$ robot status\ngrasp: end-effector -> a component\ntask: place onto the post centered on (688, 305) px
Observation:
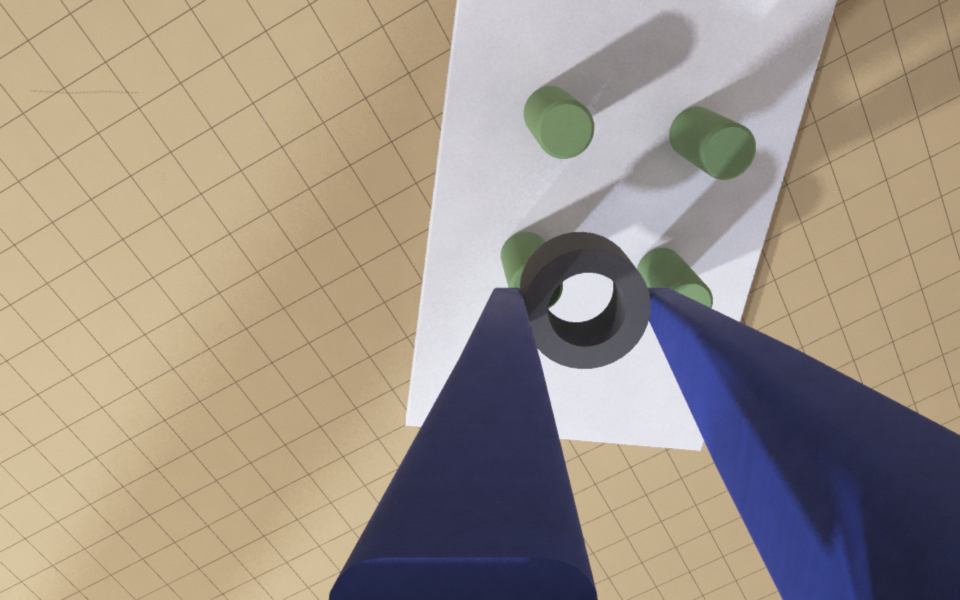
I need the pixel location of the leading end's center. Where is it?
[577, 288]

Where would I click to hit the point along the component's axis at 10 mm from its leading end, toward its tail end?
[583, 301]

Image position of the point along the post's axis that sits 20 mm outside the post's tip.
[716, 340]

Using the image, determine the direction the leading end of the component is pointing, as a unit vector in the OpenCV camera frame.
[0.00, -0.31, 0.95]

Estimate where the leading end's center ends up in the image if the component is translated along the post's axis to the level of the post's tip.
[576, 285]

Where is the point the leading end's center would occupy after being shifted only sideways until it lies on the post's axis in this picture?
[690, 307]

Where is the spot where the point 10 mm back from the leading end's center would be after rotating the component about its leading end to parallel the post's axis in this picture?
[585, 304]

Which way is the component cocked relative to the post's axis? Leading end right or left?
right

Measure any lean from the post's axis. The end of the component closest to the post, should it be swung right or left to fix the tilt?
It should be swung left.

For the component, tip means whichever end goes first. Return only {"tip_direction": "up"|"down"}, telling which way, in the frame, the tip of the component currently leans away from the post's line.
{"tip_direction": "down"}

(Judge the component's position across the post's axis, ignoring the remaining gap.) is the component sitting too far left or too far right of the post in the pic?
too far left

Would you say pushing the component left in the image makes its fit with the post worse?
Yes

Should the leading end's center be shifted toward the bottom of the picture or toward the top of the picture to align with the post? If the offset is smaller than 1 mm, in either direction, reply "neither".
down

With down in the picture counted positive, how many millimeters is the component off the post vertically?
-6.0 mm
